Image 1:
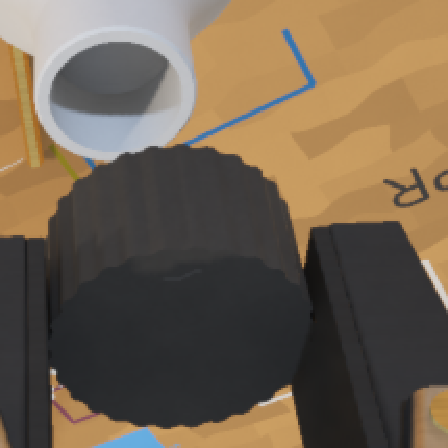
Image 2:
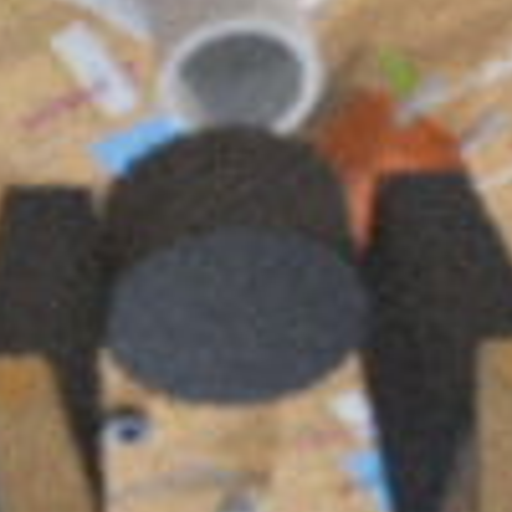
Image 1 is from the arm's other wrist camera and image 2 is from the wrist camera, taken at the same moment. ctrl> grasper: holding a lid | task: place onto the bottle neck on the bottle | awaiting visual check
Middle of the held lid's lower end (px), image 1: (167, 242)
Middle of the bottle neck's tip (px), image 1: (115, 99)
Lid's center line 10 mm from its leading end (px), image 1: (175, 310)
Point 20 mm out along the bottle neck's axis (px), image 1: (124, 210)
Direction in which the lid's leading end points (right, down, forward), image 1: [-0.01, -0.73, 0.68]
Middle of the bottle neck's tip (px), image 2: (237, 86)
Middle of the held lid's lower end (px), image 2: (221, 220)
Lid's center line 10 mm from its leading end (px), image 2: (230, 290)
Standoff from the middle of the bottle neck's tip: 2.4 cm
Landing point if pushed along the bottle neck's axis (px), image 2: (202, 79)
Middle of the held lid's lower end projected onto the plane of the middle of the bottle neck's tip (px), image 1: (151, 106)
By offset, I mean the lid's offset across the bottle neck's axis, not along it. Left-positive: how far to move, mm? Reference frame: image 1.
4 mm
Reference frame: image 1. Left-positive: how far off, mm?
-4 mm
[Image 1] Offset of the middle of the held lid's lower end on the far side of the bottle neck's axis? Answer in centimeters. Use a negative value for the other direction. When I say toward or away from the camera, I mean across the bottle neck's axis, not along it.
0.2
